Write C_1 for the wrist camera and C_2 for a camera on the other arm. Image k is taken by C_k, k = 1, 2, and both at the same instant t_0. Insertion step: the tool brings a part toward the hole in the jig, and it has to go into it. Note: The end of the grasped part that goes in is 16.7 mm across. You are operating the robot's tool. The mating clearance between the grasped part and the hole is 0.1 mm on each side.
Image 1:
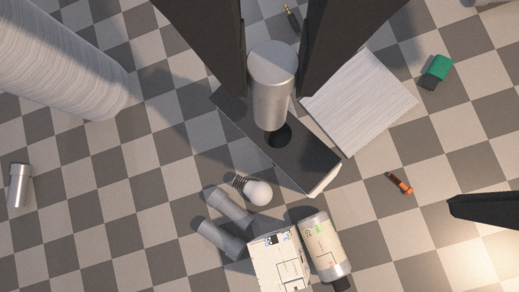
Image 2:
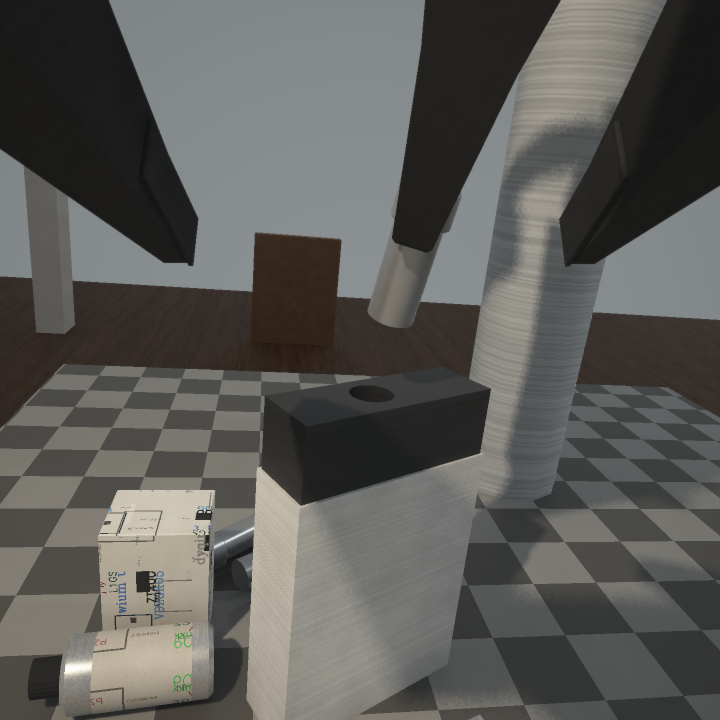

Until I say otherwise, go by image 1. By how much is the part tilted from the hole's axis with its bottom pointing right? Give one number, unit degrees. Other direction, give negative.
-10

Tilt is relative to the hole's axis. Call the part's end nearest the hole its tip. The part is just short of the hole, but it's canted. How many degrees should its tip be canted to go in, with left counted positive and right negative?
-10°

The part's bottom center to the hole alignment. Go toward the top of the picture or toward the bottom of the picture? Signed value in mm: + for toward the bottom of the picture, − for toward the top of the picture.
+3.7

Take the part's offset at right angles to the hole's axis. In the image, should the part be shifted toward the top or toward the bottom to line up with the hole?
Toward the bottom

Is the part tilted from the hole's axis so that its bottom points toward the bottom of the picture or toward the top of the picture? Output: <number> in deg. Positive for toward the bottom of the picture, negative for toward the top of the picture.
+11

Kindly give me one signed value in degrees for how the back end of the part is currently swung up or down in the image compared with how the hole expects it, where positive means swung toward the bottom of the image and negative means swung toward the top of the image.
-11°

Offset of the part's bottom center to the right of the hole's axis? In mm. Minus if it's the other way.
0.0
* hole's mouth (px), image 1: (277, 134)
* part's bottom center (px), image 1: (269, 116)
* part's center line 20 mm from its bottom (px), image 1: (270, 97)
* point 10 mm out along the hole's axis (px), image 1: (275, 131)
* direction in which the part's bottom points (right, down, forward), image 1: [0.00, 0.33, 0.94]
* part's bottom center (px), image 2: (390, 316)
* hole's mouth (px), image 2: (371, 393)
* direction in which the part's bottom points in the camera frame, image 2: [-0.25, 0.84, 0.49]
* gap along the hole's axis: 30.2 mm
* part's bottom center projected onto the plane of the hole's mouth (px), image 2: (381, 395)
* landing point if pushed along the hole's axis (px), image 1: (277, 128)

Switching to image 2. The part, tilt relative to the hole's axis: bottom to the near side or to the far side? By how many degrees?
11 deg to the far side

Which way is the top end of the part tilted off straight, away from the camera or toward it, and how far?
Toward the camera, 11 degrees

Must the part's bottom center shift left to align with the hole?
yes
